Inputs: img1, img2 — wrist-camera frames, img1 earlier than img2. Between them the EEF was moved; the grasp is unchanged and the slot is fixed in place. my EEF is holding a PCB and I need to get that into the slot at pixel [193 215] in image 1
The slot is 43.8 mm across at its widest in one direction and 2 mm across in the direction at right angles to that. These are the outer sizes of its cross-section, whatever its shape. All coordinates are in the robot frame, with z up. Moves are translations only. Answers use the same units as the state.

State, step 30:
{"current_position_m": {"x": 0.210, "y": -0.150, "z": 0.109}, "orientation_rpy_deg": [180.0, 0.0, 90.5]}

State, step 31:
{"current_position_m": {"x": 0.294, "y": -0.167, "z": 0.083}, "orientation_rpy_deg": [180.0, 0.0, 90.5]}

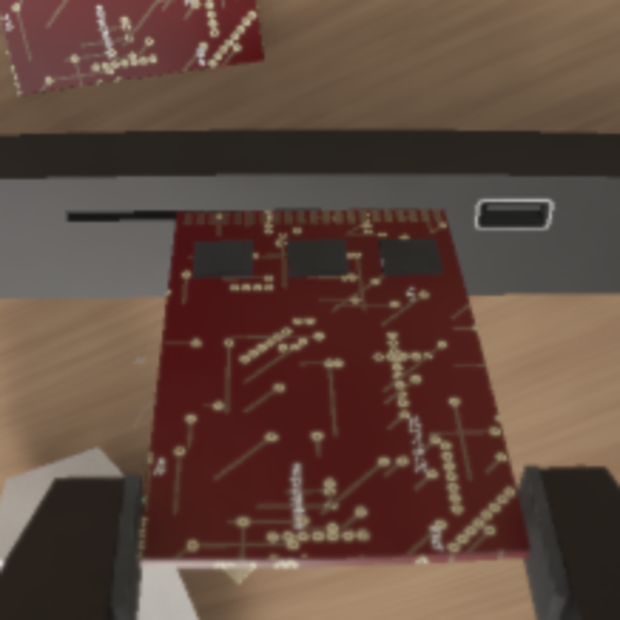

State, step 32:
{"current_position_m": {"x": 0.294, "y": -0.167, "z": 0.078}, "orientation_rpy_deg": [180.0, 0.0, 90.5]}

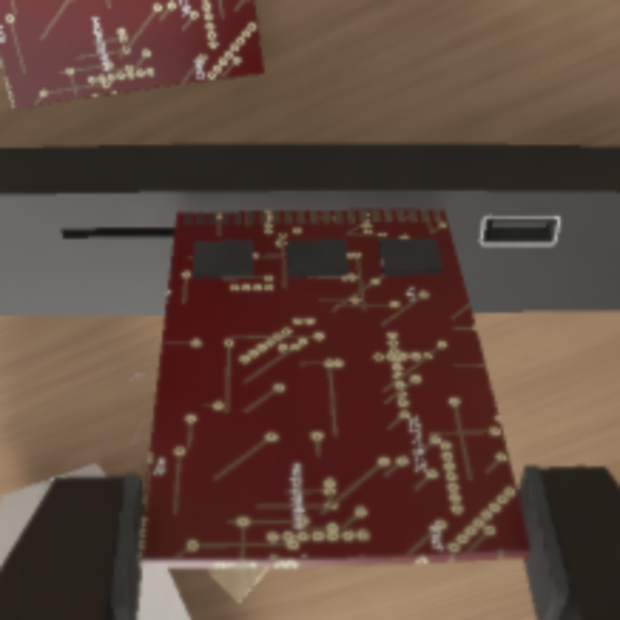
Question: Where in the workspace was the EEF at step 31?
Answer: {"x": 0.294, "y": -0.167, "z": 0.083}

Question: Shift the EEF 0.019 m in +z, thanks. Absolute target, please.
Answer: {"x": 0.294, "y": -0.167, "z": 0.097}
